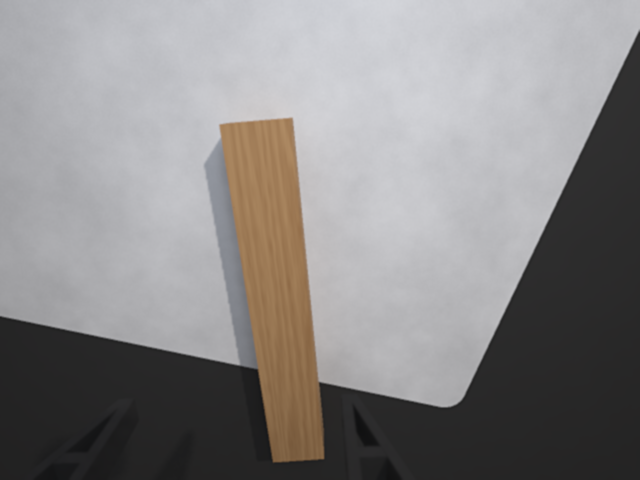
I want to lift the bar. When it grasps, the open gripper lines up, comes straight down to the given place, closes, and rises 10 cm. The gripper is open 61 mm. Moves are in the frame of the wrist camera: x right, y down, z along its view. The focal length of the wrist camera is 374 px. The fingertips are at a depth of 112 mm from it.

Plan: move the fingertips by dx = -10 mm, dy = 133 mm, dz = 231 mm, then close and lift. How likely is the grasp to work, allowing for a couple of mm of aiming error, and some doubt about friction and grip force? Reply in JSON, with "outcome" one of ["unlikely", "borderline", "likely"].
{"outcome": "unlikely"}

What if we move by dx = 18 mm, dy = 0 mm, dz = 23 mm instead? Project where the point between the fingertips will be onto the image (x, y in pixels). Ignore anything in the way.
(302, 379)
